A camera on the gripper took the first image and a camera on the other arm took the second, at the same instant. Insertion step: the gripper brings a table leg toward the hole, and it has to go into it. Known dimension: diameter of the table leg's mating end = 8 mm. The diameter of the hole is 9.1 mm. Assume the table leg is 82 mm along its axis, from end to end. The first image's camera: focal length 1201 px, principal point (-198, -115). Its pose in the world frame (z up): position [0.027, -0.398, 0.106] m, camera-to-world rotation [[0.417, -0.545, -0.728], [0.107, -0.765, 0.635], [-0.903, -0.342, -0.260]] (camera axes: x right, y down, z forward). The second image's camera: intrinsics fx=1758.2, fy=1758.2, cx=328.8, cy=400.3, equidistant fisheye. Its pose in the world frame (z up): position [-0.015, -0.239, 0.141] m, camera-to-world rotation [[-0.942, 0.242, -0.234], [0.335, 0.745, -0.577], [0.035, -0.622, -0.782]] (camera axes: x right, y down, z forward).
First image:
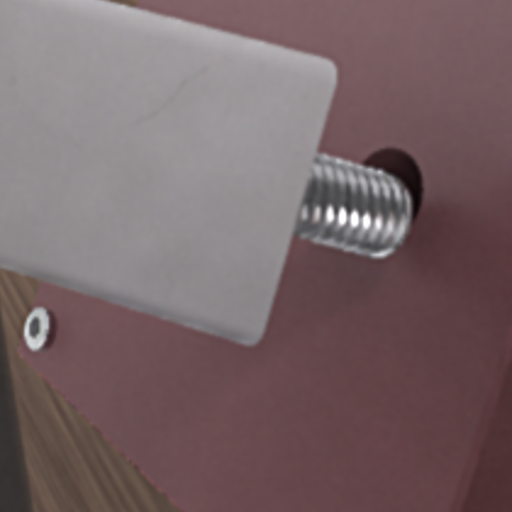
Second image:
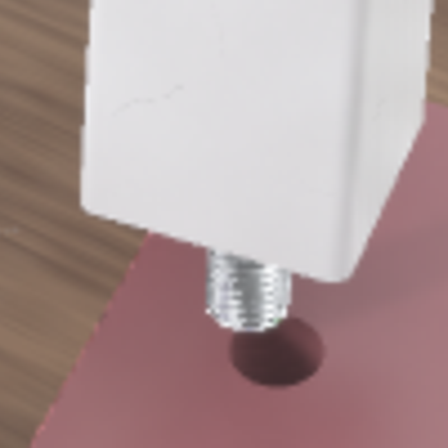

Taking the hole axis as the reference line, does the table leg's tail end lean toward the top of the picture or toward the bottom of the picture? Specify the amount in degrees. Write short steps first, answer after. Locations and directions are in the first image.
Tip at (382, 215)
30 mm back along its center line: (105, 136)
If it were straight, that would be at (115, 122)
The difference has a component of 16.4 px toward the bottom of the picture
At about 11.47 px/mm, that's 16.4 / 11.47 = 1.4 mm
Its tail end leans asin(1.4 / 30) = 3° that way, so its tip points toward the top of the picture
Final answer: 3° down

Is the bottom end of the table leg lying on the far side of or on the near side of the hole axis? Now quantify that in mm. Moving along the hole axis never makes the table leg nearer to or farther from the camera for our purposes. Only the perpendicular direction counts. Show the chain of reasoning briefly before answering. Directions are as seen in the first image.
The first image: tip at (382, 215), hole at (385, 193)
The second image: tip at (247, 303), hole at (276, 350)
Let g be the gap along the axis, d the offset away from the first image's camera, and s the offset downward in the first image
s ≈ 2.1 mm
In the first image it looks -0.3 mm out along the axis: 0.72 g + 0.69 d - 0.01 s = -0.3
In the second image it looks -2.9 mm across the axis (right is positive): 0.96 d + 0.28 s = -2.9
Solving: g = 3.1 mm, d = -3.6 mm
Final answer: 3.6 mm to the near side

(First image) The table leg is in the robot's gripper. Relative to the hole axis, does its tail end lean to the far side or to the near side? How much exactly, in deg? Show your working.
If it were straight, the table leg would be seen about 46° from end-on
It's seen about 48° from end-on
Its tail end leans 48 - 46 = 2° to the far side, so its tip points to the near side
Final answer: 2° to the far side

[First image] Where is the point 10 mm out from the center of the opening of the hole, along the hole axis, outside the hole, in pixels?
(304, 164)

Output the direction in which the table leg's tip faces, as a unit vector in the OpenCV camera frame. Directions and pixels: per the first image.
[0.93, 0.30, 0.23]

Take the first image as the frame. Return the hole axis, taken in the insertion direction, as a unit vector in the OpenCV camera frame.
[0.90, 0.34, 0.26]

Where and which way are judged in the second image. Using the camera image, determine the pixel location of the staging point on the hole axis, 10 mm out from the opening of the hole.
(278, 279)

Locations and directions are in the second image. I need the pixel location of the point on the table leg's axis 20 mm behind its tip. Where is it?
(257, 145)

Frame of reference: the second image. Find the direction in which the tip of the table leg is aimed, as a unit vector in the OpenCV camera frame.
[-0.08, 0.65, 0.76]

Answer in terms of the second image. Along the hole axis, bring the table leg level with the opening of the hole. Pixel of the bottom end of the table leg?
(247, 325)

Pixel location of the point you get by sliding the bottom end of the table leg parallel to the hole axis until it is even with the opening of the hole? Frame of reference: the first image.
(407, 224)
